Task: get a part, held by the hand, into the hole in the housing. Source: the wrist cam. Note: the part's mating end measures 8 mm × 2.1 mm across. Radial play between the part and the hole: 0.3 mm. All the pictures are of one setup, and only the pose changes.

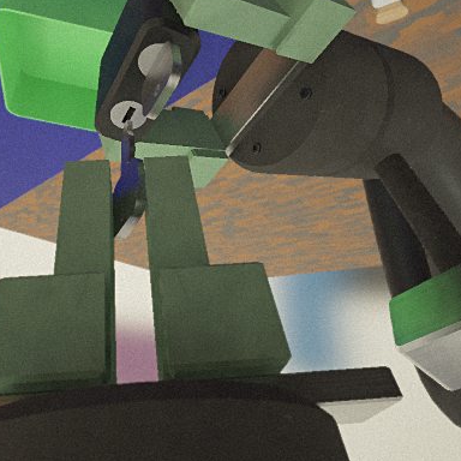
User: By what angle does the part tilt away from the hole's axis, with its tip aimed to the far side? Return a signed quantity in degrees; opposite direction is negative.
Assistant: 0
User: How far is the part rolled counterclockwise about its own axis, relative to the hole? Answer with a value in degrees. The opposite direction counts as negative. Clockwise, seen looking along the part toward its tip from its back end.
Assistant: 0
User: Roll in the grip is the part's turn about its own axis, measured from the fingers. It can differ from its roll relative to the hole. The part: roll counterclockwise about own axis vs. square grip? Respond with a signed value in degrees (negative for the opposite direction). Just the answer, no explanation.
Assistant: -25
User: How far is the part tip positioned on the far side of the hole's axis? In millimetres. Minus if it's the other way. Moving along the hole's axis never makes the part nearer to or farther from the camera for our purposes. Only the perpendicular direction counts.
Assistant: 0.1
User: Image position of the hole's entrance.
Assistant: (128, 115)

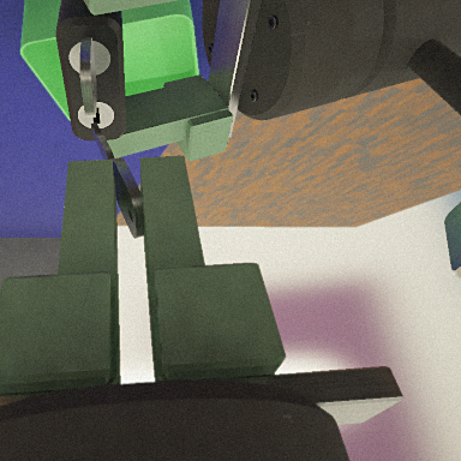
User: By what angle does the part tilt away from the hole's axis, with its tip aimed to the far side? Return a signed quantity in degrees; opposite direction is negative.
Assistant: 3
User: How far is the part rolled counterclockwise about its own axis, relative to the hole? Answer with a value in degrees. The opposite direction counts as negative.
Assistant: 0
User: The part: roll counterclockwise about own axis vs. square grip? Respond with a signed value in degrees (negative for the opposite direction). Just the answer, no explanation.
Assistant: 0
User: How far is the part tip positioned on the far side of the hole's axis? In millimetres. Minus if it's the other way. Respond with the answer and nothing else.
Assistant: -2.0
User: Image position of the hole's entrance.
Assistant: (96, 115)

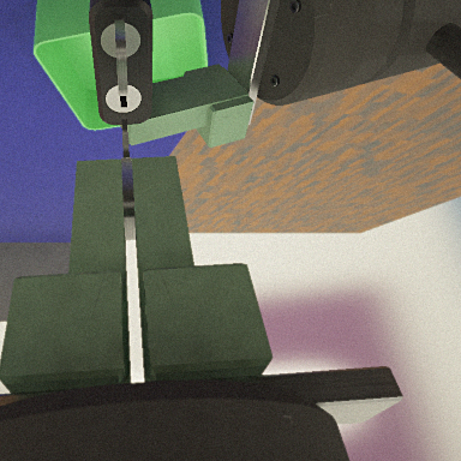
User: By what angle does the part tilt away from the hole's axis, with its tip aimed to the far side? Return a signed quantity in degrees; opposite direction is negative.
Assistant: 0
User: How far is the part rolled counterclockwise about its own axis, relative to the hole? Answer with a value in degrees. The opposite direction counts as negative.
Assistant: 0
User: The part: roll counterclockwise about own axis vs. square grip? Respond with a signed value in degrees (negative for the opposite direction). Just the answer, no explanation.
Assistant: 0
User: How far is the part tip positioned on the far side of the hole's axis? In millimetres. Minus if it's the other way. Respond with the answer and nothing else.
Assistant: 0.0
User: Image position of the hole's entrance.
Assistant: (123, 98)

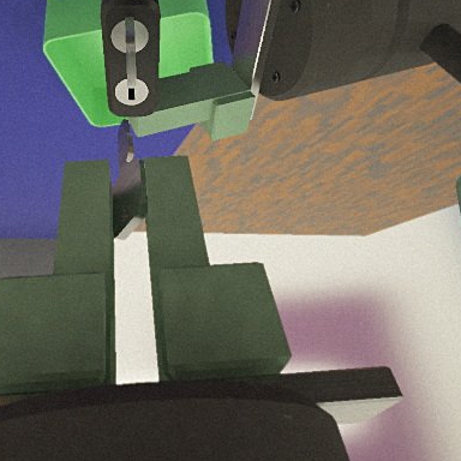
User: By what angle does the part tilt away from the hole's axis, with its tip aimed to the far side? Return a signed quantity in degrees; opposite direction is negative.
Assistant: 0
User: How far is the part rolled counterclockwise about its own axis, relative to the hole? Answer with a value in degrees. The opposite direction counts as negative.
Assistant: -29
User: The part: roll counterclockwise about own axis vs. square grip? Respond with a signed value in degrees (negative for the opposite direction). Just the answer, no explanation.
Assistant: -29
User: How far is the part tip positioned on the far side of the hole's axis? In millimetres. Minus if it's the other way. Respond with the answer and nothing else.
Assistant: -3.9
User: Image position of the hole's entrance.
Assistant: (131, 92)

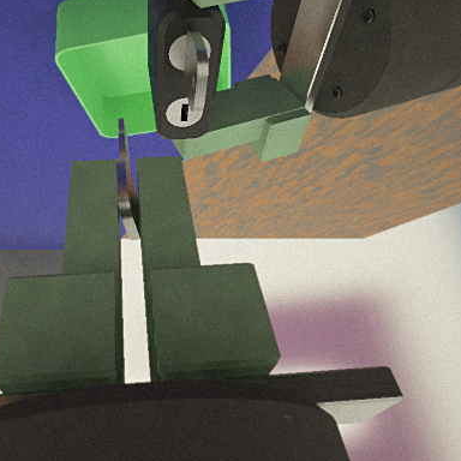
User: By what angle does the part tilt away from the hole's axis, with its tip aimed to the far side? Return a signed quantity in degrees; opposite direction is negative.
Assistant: -2
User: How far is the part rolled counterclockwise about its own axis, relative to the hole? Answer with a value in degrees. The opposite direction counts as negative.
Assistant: 10
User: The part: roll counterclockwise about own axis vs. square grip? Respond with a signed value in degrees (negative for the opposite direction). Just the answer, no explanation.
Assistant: 10
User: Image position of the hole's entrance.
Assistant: (184, 112)

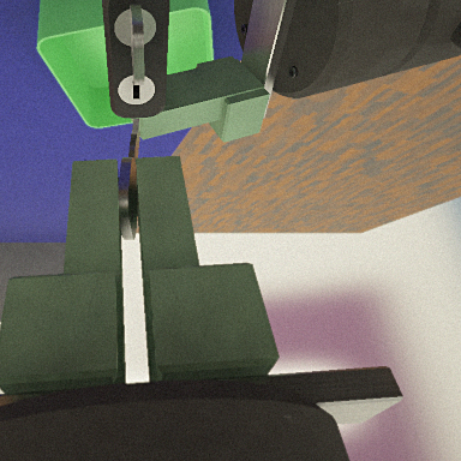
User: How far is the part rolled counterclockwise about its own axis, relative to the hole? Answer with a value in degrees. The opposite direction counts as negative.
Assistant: 5
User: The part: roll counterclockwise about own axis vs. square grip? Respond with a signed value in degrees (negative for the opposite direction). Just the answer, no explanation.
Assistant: 5
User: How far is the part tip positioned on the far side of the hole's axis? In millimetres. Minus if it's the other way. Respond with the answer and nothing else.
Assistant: 6.4
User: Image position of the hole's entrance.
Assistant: (136, 90)

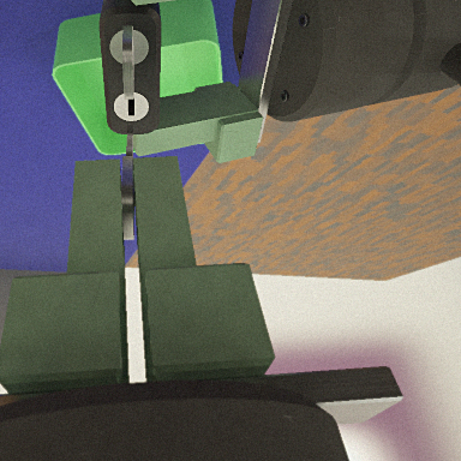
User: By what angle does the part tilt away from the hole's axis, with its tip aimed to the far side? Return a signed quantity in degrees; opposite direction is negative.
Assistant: 0
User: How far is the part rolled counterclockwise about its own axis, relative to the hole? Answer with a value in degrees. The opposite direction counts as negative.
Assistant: 0
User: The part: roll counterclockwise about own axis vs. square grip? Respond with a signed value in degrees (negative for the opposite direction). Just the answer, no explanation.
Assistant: 0
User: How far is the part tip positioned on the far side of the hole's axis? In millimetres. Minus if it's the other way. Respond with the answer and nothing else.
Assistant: 0.0
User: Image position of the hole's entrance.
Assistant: (131, 106)
